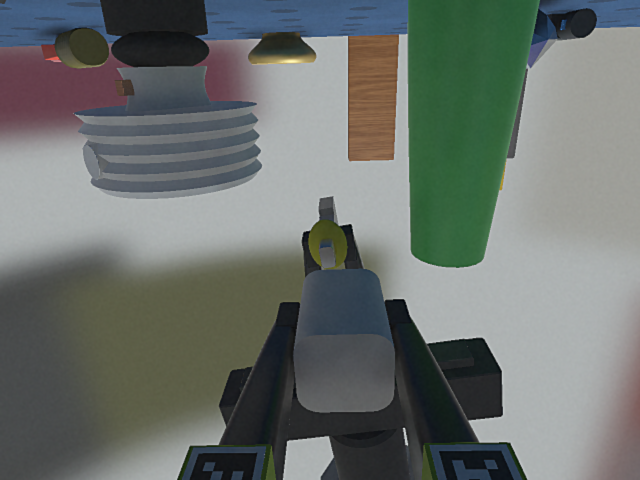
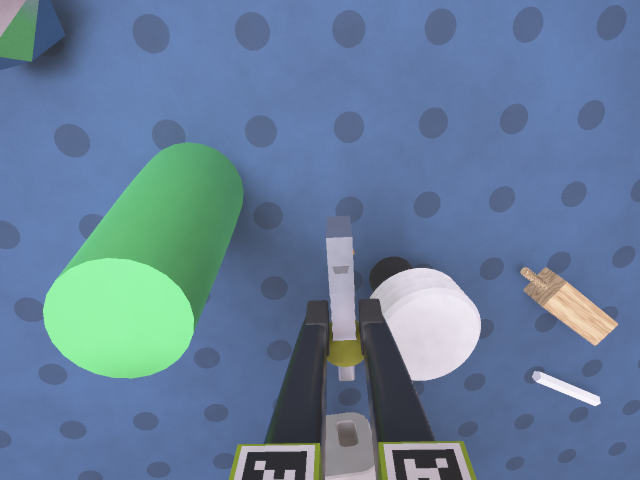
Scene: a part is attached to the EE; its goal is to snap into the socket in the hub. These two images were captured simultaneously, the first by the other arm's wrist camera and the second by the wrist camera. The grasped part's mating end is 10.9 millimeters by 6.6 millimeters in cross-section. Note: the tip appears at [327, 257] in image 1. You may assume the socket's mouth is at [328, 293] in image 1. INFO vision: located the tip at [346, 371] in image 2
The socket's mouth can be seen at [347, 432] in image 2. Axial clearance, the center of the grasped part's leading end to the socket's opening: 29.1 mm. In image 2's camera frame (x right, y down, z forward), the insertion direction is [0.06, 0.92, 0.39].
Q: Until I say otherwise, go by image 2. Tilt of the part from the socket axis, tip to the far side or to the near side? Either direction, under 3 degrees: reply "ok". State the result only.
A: ok

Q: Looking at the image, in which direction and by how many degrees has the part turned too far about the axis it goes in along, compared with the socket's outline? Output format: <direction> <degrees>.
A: clockwise 8

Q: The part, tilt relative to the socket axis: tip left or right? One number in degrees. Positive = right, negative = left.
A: 1

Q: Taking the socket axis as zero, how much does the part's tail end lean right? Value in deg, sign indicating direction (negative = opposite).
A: -1

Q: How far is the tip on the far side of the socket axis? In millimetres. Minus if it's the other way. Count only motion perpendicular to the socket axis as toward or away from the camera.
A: 2
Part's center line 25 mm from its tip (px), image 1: [328, 235]
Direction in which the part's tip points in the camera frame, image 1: [-0.04, 0.40, -0.91]
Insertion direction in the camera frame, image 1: [-0.03, 0.39, -0.92]
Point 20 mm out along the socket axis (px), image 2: [345, 394]
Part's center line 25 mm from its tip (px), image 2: [343, 314]
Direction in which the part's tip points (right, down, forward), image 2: [0.07, 0.93, 0.37]
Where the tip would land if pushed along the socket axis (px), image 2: [348, 428]
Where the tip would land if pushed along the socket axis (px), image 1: [326, 289]
